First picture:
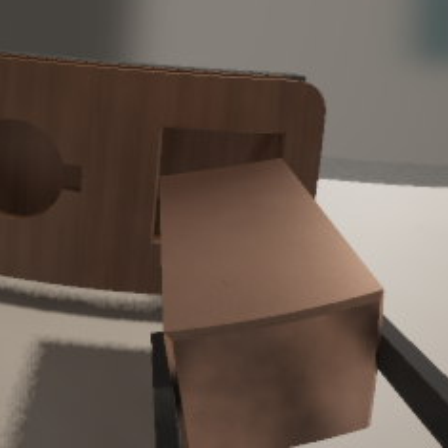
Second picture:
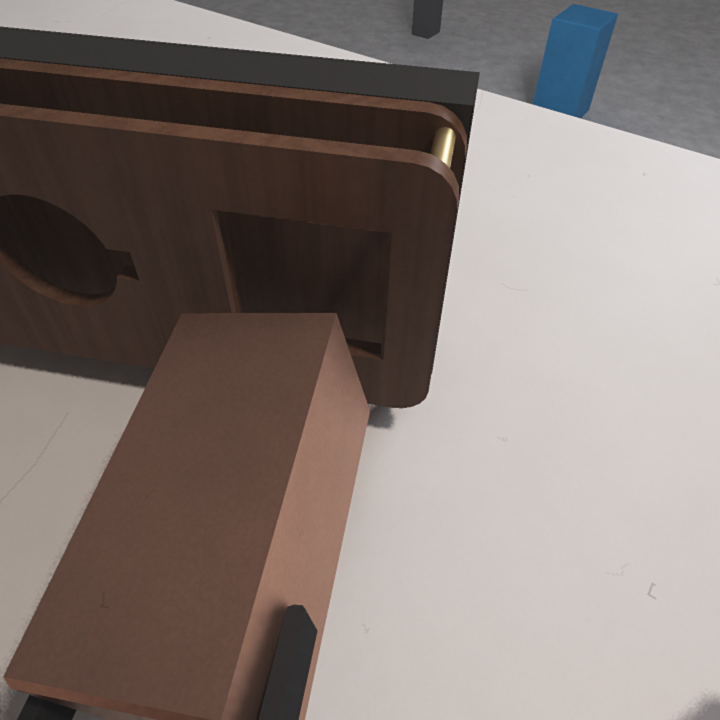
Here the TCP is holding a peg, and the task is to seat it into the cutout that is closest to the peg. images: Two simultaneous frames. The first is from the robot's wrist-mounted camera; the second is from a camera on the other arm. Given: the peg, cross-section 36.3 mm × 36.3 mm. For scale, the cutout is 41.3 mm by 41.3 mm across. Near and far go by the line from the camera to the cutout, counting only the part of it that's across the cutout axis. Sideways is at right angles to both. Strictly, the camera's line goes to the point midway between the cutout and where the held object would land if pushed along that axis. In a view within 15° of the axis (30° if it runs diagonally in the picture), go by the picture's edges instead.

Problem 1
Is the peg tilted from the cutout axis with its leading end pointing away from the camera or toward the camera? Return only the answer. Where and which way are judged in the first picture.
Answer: toward
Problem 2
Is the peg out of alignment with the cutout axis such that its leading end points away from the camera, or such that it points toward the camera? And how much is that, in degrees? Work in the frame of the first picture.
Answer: toward, 5°
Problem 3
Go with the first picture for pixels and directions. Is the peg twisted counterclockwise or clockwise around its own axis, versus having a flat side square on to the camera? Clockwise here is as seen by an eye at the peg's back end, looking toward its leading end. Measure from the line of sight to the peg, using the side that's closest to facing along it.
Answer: clockwise
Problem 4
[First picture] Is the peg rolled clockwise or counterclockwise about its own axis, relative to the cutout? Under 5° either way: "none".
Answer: counterclockwise
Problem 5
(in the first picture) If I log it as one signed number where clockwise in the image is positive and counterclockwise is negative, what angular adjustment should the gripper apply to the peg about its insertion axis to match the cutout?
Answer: 12°
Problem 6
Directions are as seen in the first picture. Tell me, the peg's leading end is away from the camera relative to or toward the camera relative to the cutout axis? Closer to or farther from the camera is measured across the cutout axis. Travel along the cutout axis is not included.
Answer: away
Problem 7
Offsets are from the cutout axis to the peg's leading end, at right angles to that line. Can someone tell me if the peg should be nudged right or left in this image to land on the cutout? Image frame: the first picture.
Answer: It should be nudged right.
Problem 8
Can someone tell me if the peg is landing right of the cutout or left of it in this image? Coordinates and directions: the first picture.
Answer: It's landing left of it.
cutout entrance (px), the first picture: [218, 189]
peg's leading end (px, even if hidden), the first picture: [226, 220]
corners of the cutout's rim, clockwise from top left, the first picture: [163, 127], [283, 134], [269, 245], [153, 240]
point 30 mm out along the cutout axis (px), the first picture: [230, 219]
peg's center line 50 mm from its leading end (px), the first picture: [255, 314]
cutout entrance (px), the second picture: [304, 291]
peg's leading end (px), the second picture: [282, 361]
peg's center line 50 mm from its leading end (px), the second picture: [213, 568]
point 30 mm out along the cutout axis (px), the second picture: [270, 377]
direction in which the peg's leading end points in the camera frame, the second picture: [0.19, -0.78, 0.59]
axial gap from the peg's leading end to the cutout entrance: 21.6 mm
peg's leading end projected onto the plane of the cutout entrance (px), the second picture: [305, 301]
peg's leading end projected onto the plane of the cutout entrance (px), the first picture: [217, 199]
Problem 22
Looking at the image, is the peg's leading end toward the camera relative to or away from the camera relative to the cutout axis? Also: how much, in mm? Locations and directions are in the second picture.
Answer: away, 3.3 mm
